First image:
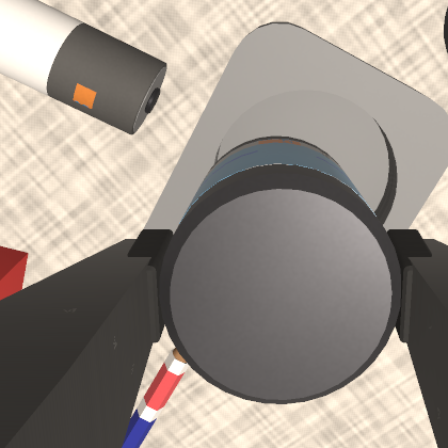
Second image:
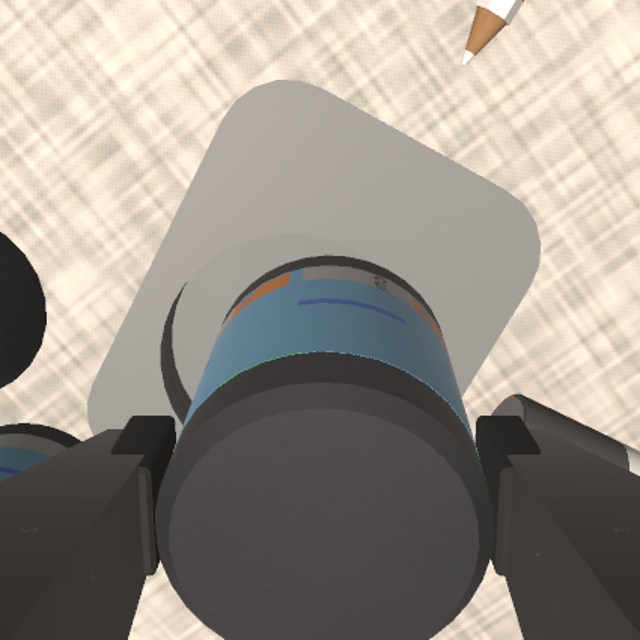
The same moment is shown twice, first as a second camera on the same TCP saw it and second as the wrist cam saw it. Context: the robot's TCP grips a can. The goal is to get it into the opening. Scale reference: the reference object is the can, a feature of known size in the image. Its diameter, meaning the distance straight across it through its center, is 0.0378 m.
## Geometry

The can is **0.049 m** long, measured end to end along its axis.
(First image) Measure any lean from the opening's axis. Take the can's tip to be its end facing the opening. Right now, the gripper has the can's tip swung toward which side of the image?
Left
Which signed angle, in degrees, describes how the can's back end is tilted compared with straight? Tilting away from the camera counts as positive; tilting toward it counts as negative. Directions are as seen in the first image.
-5°
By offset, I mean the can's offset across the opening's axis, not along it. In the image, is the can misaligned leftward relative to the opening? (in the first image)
Yes
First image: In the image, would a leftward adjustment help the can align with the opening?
No
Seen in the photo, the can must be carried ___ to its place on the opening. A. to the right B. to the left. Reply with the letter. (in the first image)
A
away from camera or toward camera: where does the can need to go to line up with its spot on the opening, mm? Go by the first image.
toward camera, 4 mm
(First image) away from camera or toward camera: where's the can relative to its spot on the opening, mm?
away from camera, 4 mm
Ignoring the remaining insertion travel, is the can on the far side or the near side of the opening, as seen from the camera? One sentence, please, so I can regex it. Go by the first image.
It is on the far side.
